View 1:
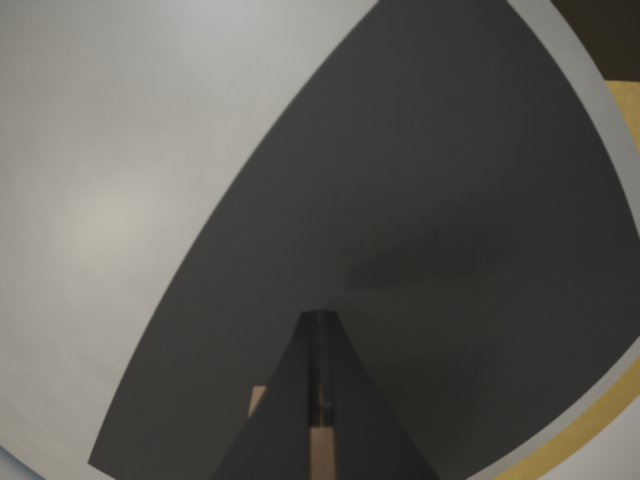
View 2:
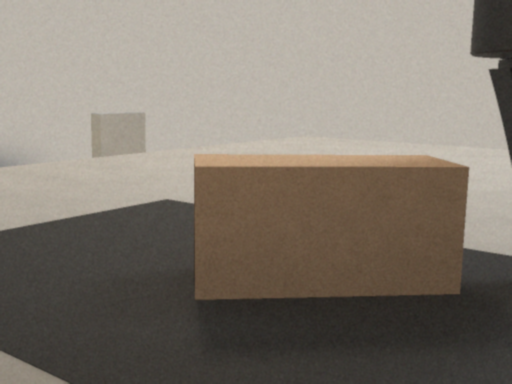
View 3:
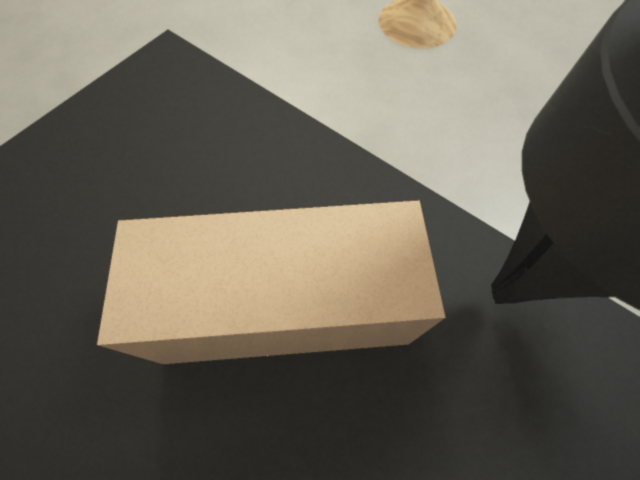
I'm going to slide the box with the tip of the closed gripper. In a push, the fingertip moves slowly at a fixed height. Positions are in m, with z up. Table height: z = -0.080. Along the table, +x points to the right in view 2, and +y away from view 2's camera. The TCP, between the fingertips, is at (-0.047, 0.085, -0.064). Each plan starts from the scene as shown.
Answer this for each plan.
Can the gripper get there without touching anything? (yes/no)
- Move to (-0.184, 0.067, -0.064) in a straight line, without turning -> no
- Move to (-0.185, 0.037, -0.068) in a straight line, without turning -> no
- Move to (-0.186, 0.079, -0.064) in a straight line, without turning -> no
